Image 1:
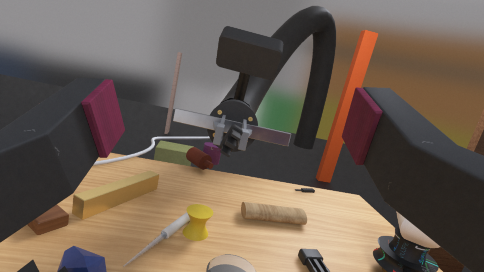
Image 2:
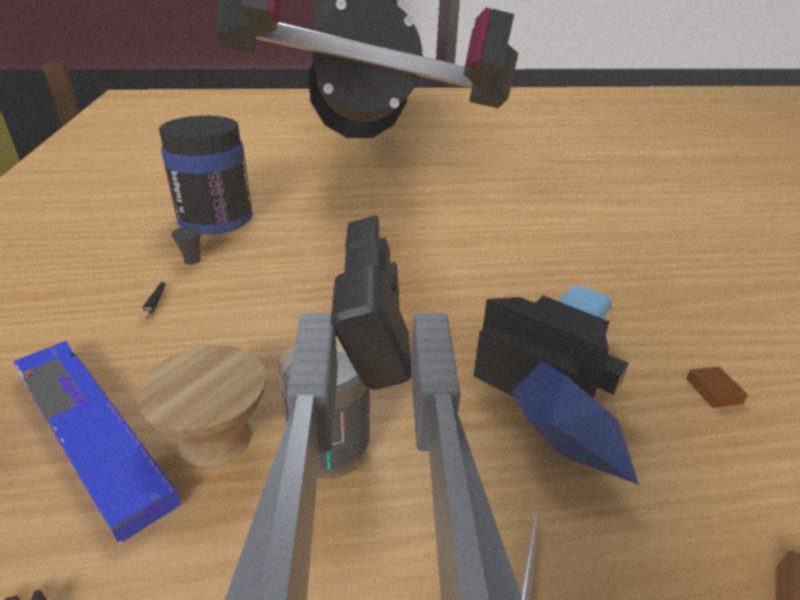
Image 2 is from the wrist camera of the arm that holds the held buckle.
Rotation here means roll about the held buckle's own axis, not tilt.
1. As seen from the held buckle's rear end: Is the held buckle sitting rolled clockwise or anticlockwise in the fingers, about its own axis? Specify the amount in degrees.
19° anticlockwise

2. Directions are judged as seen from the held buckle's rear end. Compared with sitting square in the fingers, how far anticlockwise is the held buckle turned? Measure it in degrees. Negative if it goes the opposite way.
19

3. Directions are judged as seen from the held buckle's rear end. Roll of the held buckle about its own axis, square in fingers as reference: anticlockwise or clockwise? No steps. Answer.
Anticlockwise

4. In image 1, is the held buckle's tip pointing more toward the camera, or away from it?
Toward

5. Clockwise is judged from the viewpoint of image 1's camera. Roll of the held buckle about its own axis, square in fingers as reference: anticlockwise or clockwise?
Clockwise
